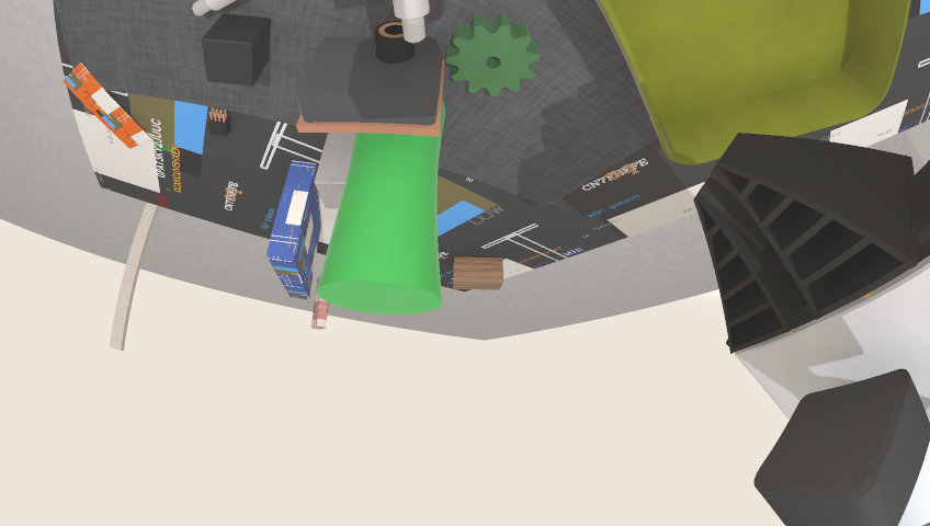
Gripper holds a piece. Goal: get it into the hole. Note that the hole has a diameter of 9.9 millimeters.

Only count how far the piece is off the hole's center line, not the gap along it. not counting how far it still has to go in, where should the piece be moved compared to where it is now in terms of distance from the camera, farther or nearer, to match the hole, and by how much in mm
farther, 10.5 mm
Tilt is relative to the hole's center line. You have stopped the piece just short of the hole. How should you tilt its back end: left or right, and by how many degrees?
Right, 8°
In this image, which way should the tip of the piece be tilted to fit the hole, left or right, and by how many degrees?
Left, 8 degrees
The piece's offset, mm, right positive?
8.9 mm
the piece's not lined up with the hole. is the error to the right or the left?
to the right
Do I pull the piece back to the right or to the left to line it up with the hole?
left
